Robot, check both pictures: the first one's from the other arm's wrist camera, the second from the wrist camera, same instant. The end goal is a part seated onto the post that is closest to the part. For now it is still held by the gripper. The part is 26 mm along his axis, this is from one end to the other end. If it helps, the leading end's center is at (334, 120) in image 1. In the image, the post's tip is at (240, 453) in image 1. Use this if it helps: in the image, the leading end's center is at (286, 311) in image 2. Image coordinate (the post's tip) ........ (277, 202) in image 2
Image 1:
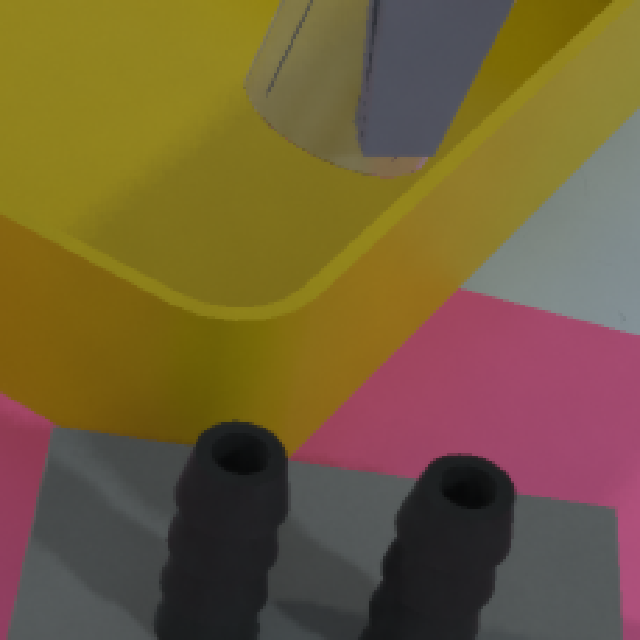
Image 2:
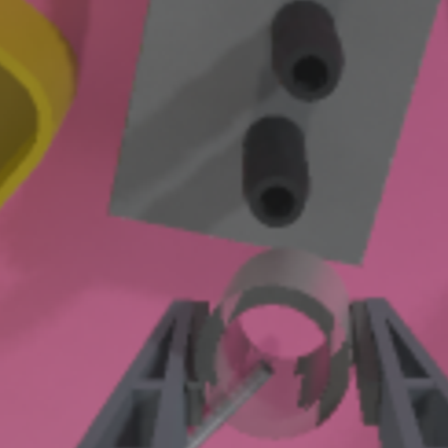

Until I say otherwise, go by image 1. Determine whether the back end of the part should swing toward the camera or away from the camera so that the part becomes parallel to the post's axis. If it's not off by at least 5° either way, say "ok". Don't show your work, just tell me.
Toward
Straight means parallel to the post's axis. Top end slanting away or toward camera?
away
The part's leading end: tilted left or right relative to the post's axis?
Left
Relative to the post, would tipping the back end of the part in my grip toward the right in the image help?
No
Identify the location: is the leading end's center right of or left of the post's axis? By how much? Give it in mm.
Right, 2 mm
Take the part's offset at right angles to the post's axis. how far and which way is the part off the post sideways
2 mm right
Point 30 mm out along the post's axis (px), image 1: (287, 222)
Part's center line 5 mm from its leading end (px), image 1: (360, 69)
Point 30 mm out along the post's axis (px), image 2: (281, 285)
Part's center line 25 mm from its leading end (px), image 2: (273, 361)
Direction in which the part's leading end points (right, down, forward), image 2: [0.09, -0.06, 0.99]
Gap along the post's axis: 41 mm
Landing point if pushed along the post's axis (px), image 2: (279, 190)
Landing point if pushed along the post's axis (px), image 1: (261, 456)
